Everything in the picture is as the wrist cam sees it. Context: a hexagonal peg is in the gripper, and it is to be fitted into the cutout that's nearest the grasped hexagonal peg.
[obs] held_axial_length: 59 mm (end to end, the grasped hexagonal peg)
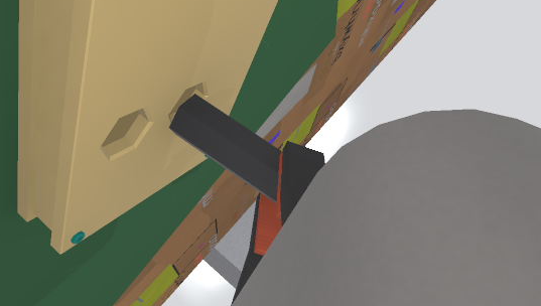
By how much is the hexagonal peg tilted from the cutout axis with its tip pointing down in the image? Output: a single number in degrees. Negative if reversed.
5

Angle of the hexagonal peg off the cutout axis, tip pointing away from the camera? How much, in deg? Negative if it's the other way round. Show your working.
Tip at (184, 114)
30 mm back along its center line: (256, 162)
If it were straight, that would be at (250, 167)
The difference has a component of 1.2 px away from the camera
At about 0.65 px/mm, that's 1.2 / 0.65 = 1.8 mm
Its back end leans asin(1.8 / 30) = 3° that way, so its tip points towards the camera
Answer: -3

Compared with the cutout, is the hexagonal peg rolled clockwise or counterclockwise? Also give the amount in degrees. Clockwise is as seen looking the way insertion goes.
11 degrees counterclockwise

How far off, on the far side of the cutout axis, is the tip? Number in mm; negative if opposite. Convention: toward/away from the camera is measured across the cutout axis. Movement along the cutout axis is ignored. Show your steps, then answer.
Tip at (184, 114), cutout at (189, 105)
Gap along the axis ≈ 1.0 mm
Pushed straight in, it lands at (182, 112)
Its miss has a component of 0.4 px towards the camera
Scale that way ≈ 1.22 px/mm
Offset = 0.4 / 1.22 = 0.3 mm
Answer: -0.3

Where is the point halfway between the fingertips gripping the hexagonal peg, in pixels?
(288, 176)

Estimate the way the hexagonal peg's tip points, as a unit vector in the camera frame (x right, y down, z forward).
[-0.82, -0.55, 0.14]
